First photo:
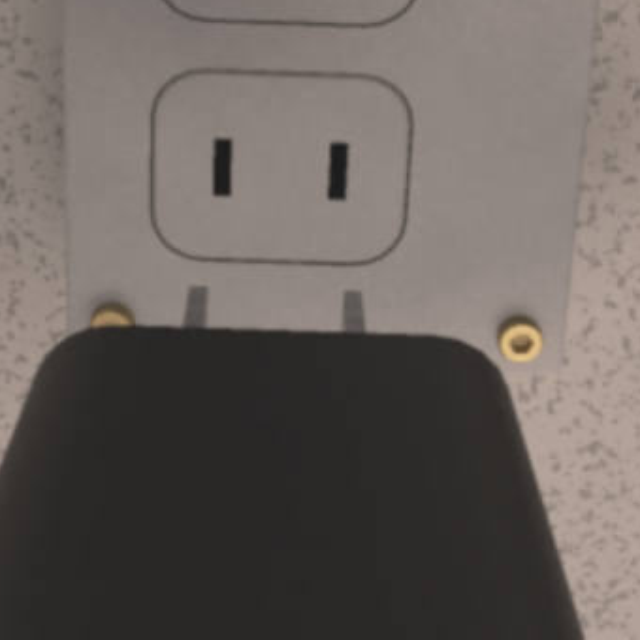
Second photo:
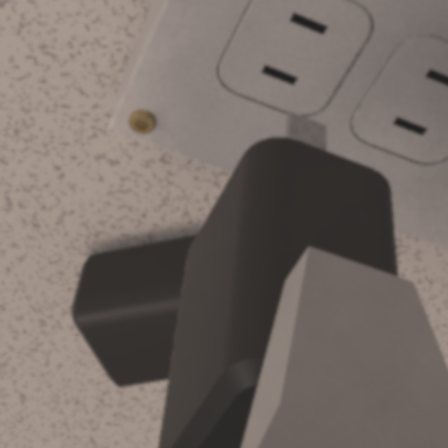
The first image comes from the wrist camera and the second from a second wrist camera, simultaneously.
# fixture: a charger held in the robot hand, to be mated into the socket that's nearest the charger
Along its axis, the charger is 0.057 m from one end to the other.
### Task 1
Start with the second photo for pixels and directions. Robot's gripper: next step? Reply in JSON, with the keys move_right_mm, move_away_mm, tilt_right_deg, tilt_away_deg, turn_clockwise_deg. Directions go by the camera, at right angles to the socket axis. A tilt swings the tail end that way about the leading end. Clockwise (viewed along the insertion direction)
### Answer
{"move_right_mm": 0.0, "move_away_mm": 0.0, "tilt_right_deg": 0, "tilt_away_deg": 0, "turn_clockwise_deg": 0}
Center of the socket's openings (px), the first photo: (280, 169)
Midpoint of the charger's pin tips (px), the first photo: (274, 320)
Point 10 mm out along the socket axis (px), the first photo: (278, 214)
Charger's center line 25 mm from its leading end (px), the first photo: (266, 563)
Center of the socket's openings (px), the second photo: (293, 49)
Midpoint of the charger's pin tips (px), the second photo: (289, 148)
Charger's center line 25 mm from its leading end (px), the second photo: (284, 262)
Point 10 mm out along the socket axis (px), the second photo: (292, 81)
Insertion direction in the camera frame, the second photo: [0.00, -0.62, 0.78]
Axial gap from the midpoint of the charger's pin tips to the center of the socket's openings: 28.1 mm
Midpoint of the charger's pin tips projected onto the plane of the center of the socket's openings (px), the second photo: (294, 49)
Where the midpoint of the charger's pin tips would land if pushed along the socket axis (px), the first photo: (279, 169)
